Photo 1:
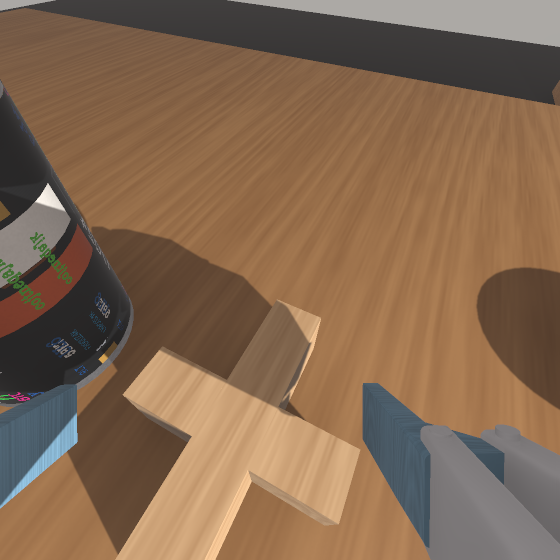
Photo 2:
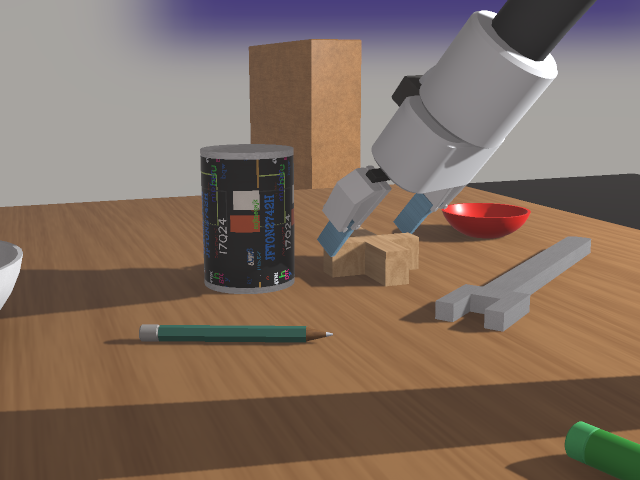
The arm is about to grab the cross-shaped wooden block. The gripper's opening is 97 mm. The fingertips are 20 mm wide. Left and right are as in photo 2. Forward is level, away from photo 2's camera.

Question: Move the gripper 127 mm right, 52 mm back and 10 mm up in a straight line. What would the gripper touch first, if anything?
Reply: Nothing
